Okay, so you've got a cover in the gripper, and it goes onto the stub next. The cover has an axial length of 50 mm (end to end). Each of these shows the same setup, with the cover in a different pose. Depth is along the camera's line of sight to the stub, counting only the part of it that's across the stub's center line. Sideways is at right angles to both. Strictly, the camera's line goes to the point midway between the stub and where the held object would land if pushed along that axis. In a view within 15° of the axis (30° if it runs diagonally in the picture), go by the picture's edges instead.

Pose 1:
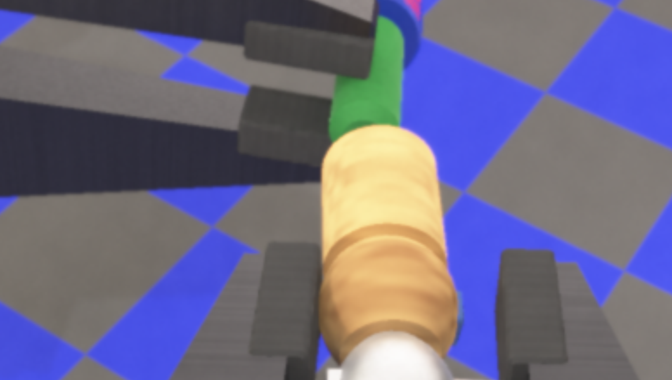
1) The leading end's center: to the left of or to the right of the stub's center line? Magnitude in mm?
Right, 2.5 mm
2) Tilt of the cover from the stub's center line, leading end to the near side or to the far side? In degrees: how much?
Near side, 3 degrees
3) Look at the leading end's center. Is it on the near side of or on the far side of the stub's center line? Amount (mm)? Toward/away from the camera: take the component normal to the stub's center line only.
Near side, 2.9 mm
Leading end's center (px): (379, 170)

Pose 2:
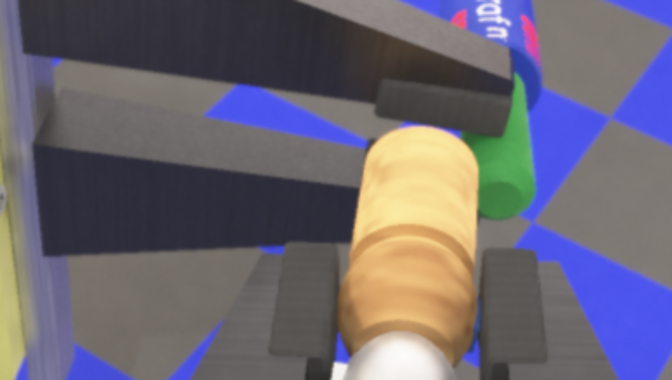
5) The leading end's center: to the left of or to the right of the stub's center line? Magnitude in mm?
Left, 10.7 mm
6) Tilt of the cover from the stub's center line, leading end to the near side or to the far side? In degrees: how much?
Near side, 2 degrees
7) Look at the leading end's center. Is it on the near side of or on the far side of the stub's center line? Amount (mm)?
Near side, 5.9 mm
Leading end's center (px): (421, 171)

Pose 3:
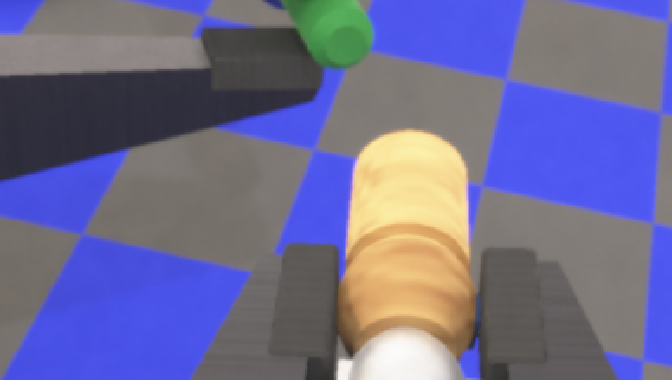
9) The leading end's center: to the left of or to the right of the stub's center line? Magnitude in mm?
Left, 2.2 mm
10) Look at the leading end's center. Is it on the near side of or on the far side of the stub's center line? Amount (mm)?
Far side, 3.9 mm
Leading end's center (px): (409, 177)
